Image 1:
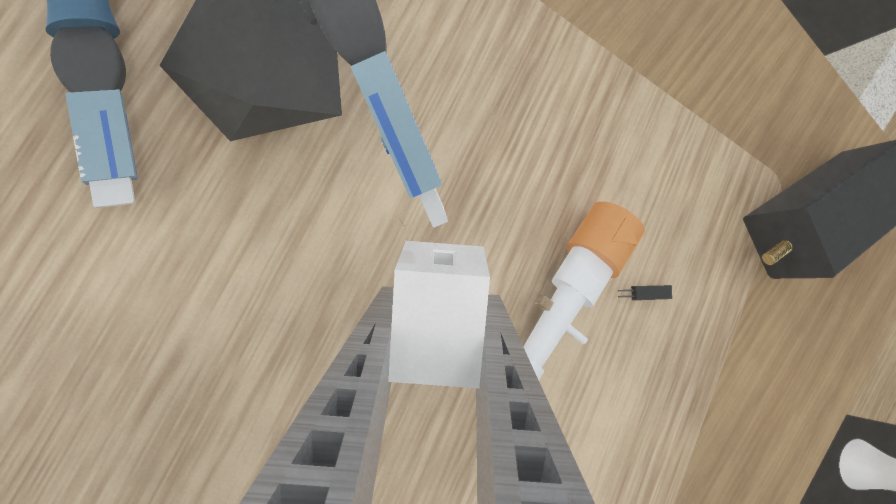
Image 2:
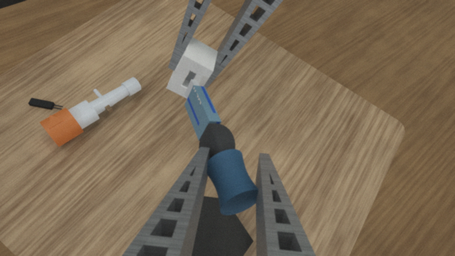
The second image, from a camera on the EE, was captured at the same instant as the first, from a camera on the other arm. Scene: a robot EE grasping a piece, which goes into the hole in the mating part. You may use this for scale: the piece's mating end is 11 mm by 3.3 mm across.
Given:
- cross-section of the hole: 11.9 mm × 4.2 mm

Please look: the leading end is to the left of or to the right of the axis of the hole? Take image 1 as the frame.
left

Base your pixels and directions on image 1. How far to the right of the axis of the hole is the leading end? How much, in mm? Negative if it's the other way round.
-2
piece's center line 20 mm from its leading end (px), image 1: x=400, y=129
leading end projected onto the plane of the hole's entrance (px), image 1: x=436, y=259
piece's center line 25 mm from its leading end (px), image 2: x=204, y=117

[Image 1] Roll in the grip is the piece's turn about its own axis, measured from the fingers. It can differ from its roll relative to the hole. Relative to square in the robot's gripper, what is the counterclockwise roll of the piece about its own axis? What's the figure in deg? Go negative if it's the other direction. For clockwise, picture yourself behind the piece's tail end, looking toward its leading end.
-25
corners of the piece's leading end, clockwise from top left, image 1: x=431, y=215, x=444, y=209, x=448, y=221, x=433, y=227
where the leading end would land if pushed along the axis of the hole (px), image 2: x=193, y=78

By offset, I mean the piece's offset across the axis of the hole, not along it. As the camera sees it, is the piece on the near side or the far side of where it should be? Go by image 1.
the near side

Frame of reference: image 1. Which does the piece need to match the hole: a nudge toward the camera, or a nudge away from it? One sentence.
It needs a nudge away from the camera.
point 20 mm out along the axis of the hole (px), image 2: x=182, y=100
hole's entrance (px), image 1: x=443, y=257
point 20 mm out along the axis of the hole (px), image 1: x=450, y=165
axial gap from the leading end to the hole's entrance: 9 mm
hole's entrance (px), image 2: x=188, y=80
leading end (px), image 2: x=190, y=86

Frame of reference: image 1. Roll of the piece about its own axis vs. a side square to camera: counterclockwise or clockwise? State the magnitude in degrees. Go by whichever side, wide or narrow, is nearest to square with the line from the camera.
2° clockwise
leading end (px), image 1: x=439, y=218

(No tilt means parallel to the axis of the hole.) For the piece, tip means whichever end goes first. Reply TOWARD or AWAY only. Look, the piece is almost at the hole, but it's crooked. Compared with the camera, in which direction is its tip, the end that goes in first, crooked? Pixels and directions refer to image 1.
AWAY

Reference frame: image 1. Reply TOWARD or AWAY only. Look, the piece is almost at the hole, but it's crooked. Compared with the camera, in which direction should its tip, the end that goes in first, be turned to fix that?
TOWARD

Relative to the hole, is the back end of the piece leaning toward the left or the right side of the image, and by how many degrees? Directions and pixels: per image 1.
Toward the left side, 27 degrees

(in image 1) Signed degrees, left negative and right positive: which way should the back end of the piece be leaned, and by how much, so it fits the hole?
+27°
